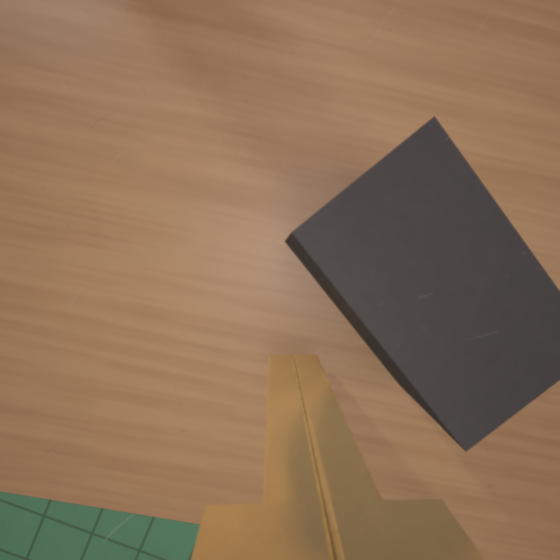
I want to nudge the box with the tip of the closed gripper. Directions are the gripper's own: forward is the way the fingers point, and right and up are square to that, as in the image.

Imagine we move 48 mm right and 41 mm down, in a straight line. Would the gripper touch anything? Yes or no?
No
